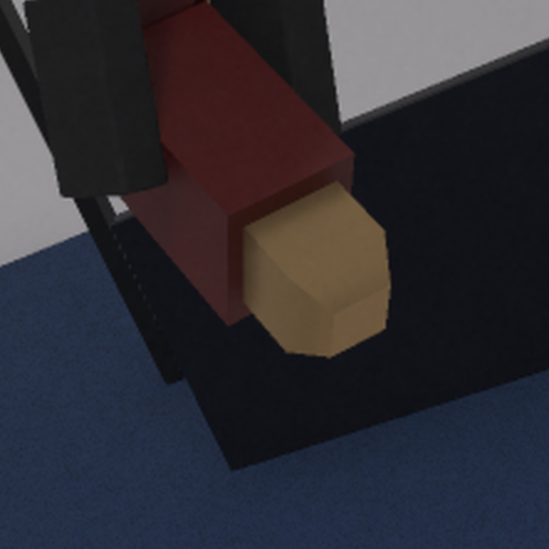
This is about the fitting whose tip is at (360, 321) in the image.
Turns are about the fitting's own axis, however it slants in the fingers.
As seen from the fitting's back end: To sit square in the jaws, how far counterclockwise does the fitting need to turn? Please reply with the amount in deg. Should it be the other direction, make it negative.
+17
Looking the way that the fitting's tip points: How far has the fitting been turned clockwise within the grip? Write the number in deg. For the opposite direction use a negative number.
+17
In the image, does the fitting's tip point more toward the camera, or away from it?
Toward
